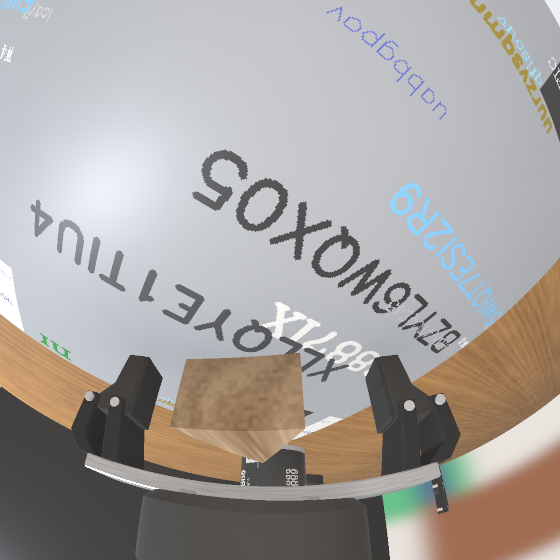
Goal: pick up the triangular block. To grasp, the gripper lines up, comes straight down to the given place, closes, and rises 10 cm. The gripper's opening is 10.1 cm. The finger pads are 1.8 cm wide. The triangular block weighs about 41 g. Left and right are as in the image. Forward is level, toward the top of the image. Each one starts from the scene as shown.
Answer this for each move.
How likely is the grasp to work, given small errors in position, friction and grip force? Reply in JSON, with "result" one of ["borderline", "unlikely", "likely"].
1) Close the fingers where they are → {"result": "likely"}
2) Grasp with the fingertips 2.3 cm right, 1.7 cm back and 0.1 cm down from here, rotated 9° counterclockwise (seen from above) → {"result": "unlikely"}
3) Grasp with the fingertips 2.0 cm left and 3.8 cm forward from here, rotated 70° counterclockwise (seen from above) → {"result": "unlikely"}
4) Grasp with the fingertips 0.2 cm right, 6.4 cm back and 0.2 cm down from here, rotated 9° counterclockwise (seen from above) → {"result": "likely"}
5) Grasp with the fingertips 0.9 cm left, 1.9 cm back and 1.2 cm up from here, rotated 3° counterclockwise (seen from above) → {"result": "likely"}
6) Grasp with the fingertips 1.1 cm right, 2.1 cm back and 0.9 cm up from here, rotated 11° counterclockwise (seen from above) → {"result": "likely"}
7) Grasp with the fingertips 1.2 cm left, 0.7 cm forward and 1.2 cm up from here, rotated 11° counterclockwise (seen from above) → {"result": "borderline"}
